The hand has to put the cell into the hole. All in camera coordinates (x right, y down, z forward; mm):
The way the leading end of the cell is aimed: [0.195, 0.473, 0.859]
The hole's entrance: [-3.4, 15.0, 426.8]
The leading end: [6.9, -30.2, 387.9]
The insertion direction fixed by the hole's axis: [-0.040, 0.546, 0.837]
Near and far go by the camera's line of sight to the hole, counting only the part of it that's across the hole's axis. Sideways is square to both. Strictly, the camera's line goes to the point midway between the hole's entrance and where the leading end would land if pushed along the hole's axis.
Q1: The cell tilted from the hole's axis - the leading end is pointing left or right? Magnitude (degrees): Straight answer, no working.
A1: 13.2° right
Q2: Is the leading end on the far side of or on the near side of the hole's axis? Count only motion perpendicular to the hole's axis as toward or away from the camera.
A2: far side
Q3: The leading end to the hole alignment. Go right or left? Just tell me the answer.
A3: left
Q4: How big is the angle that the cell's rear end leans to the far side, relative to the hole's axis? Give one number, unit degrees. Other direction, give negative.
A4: -5.2
